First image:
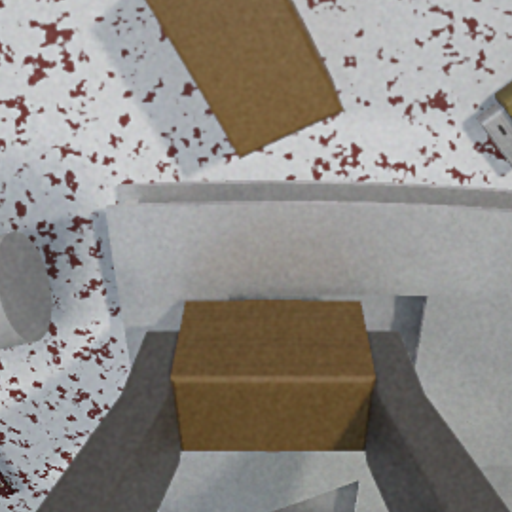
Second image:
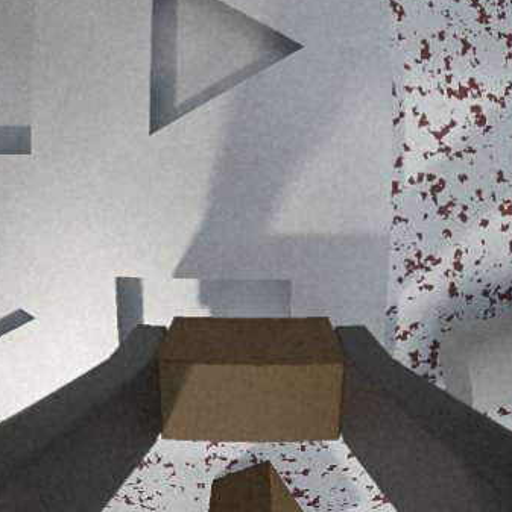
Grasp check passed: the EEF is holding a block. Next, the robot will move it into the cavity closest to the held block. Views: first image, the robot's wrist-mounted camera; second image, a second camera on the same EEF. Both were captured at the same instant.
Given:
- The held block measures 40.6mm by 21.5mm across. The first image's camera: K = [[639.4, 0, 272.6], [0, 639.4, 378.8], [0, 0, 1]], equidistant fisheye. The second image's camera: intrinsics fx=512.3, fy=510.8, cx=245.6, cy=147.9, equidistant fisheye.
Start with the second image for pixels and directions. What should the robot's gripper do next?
Shift the block 14 mm left and 4 mm toward the camera. Then slide it straight in.
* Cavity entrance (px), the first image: [326, 342]
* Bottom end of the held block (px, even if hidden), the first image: [273, 335]
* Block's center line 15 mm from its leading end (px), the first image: [273, 375]
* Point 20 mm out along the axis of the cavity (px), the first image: [331, 395]
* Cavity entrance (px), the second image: [202, 328]
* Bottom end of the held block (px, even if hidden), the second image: [250, 352]
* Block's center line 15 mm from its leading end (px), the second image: [250, 377]
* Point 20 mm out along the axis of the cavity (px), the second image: [194, 358]
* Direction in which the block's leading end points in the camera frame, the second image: [0.01, -0.02, 1.00]
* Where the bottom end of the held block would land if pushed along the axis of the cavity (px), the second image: [250, 347]
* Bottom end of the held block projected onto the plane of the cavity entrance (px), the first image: [273, 325]
